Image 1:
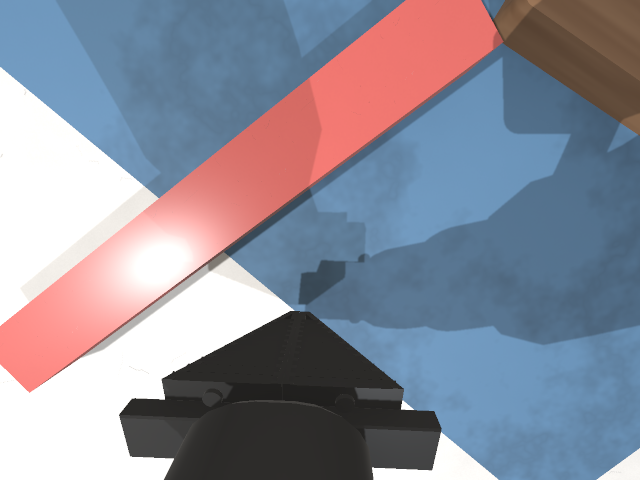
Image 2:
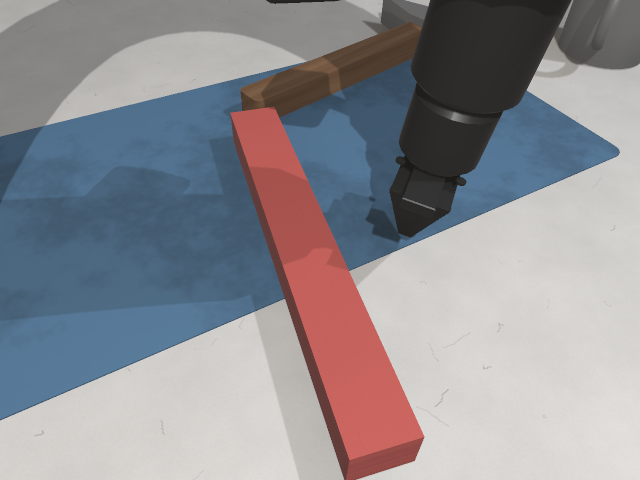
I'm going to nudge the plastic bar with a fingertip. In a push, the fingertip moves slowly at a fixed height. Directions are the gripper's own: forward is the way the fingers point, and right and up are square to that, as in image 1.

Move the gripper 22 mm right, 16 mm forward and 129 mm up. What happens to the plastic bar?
It slides, and turns counterclockwise by about 20° (seen from above).

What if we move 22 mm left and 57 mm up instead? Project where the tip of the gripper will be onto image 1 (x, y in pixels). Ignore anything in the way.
(247, 197)
